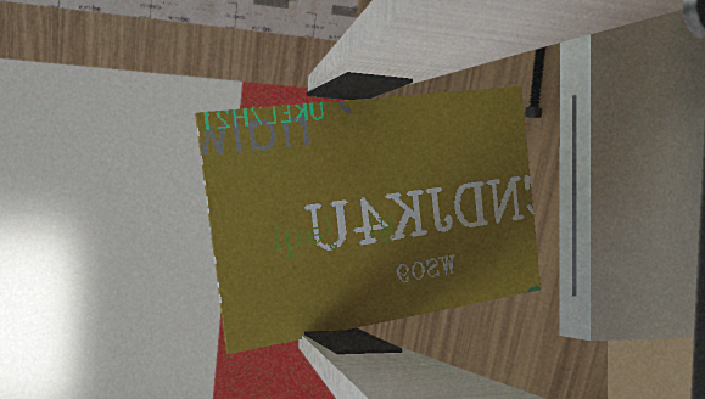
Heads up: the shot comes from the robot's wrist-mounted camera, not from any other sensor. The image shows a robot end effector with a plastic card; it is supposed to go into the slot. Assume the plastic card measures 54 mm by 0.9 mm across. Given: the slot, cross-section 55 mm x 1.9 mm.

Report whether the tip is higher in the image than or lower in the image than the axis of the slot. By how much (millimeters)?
1 mm higher
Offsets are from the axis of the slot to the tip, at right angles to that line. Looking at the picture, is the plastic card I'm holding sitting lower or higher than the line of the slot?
higher
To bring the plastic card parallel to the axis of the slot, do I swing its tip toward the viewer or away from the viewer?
toward
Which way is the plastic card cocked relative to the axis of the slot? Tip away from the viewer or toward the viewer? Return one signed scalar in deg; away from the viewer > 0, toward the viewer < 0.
3
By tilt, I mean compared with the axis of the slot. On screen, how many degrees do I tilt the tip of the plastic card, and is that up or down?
9°, down
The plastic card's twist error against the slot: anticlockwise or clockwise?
The twist error is clockwise.
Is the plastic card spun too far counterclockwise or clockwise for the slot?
Clockwise
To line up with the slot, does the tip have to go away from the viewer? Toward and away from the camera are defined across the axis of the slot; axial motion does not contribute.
yes
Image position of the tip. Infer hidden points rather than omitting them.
(530, 189)
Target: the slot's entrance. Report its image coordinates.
(574, 194)
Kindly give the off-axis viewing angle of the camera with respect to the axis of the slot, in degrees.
52
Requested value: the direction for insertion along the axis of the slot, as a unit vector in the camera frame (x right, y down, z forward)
[0.95, 0.03, 0.32]
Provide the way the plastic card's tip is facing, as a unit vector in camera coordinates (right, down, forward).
[0.93, -0.14, 0.35]
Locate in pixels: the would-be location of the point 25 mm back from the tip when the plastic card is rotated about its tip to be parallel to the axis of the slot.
(446, 184)
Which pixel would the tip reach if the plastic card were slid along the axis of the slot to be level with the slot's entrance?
(577, 191)
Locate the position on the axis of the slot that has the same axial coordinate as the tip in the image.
(528, 192)
